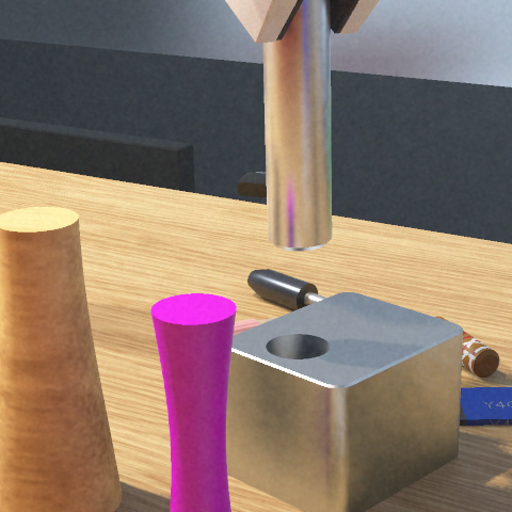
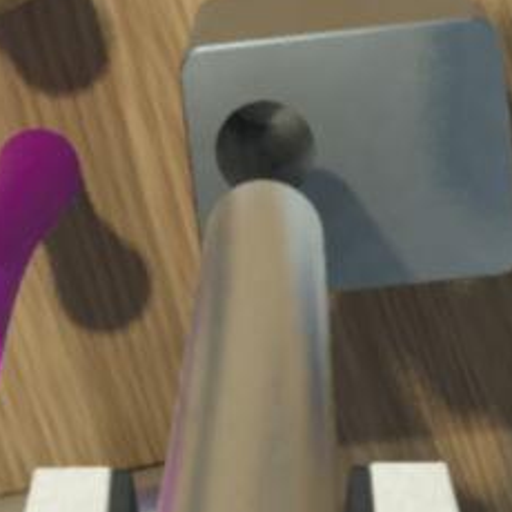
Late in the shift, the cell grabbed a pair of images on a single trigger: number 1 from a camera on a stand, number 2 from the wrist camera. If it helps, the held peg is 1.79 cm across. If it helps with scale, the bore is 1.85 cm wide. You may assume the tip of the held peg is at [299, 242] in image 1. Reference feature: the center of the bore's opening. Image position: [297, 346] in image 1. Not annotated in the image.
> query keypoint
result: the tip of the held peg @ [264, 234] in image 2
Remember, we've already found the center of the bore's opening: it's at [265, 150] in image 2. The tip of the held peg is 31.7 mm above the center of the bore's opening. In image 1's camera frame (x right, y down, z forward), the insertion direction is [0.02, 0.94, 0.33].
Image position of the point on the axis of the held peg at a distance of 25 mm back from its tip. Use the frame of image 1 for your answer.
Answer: [298, 155]

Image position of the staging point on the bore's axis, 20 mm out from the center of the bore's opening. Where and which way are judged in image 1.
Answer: [297, 280]

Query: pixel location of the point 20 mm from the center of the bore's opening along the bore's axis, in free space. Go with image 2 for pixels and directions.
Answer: [264, 196]

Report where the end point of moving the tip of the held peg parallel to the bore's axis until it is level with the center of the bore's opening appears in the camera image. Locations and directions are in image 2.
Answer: [265, 155]

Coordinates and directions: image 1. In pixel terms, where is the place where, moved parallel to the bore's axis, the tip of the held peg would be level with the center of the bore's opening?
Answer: [300, 347]

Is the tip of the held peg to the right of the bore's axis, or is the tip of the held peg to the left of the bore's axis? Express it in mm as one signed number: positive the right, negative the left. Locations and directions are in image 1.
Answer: 0.7

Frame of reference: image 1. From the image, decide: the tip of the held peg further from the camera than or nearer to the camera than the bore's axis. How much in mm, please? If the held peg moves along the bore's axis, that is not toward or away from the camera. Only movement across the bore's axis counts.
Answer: Nearer, 0.6 mm

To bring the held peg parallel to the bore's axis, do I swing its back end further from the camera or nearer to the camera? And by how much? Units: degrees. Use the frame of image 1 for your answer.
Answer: Further, 1 degree
